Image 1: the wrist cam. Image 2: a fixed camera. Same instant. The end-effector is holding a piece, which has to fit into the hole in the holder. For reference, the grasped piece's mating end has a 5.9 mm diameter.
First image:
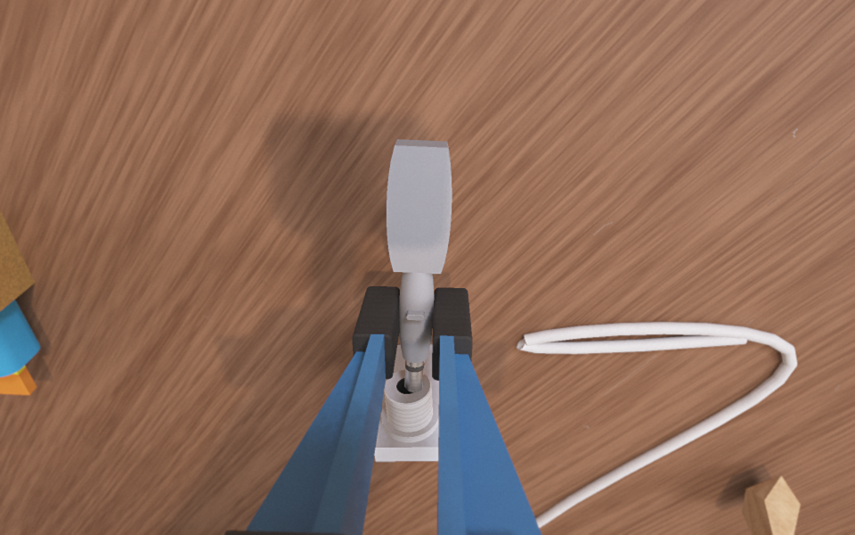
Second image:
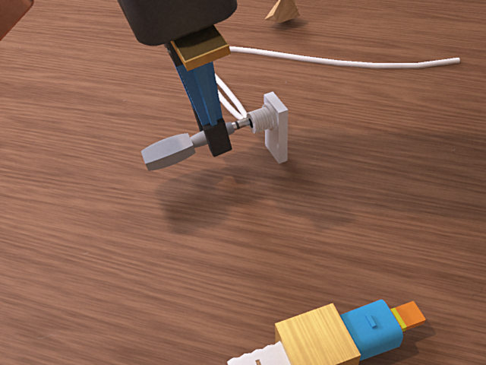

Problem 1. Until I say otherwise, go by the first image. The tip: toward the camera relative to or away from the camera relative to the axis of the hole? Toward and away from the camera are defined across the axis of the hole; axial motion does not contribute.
Toward
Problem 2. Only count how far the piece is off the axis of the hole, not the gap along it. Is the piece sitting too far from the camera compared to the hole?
No
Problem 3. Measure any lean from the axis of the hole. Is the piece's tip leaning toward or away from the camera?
It's leaning toward the camera.
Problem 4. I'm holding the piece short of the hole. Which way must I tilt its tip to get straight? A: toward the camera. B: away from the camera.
B
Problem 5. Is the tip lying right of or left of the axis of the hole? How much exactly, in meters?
Right, 0.0020 m
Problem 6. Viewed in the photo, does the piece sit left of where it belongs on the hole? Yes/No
No
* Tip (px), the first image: (413, 386)
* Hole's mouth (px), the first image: (407, 385)
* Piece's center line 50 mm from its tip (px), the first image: (418, 243)
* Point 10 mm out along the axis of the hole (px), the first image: (405, 363)
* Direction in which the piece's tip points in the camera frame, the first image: [-0.04, 0.90, 0.44]
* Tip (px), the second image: (248, 120)
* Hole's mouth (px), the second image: (250, 123)
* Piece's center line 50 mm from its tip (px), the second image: (182, 146)
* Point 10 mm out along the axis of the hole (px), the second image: (237, 127)
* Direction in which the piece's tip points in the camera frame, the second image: [0.92, -0.37, 0.11]
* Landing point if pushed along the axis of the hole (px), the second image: (249, 120)
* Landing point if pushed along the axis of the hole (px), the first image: (414, 387)
